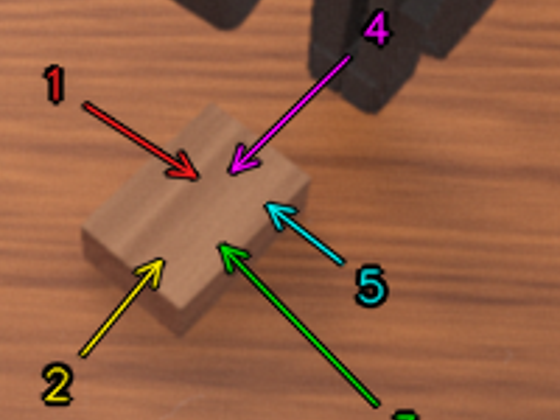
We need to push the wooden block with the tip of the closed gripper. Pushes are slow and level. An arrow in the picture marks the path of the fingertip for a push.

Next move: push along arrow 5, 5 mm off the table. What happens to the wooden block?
It slides, and turns counterclockwise by about 25° (seen from above).
